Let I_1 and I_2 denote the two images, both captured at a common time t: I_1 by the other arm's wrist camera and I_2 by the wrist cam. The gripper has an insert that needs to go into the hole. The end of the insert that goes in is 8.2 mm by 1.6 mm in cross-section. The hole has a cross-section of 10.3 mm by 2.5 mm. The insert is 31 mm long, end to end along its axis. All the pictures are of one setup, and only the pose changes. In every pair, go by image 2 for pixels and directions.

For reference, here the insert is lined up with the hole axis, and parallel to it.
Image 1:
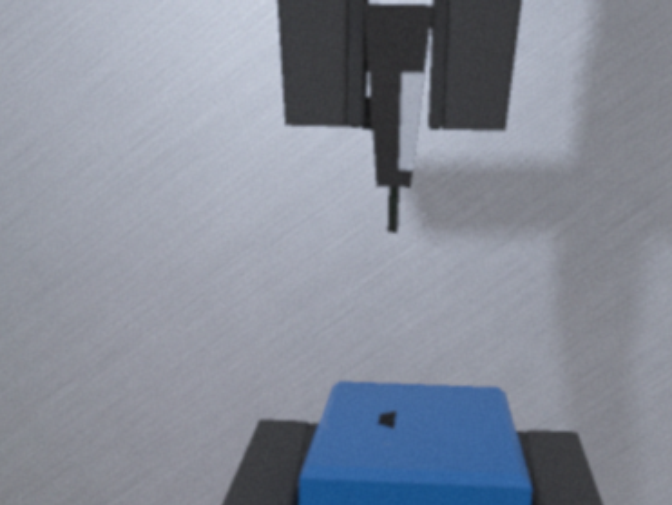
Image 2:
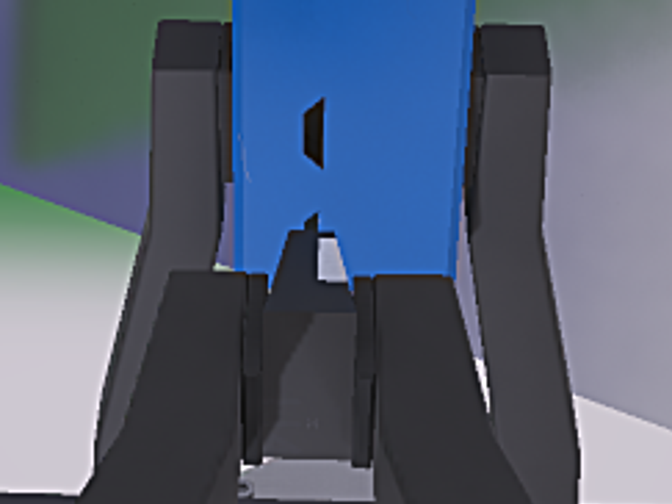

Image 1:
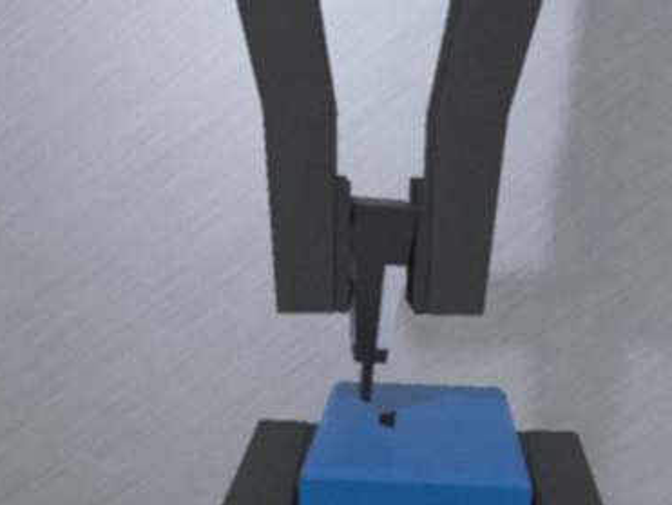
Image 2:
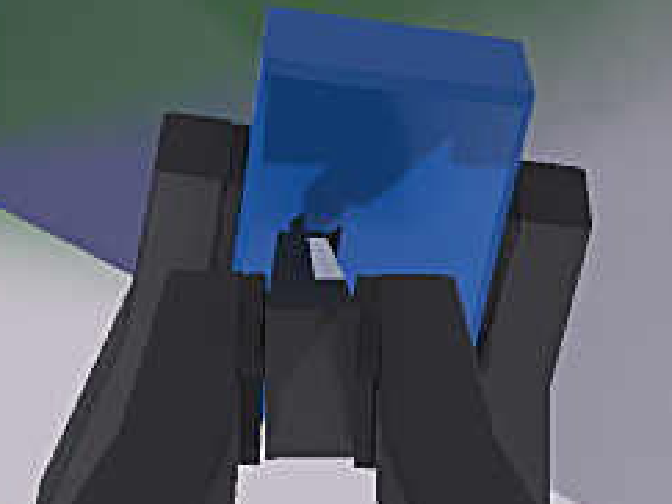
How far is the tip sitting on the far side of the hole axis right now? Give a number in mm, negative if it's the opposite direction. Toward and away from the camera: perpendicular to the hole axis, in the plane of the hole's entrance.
-4.1
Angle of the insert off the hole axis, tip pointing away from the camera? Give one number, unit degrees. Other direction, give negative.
+1
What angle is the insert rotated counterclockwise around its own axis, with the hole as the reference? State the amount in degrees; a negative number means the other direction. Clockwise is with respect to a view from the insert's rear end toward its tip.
+7
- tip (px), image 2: [296, 241]
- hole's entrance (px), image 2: [324, 261]
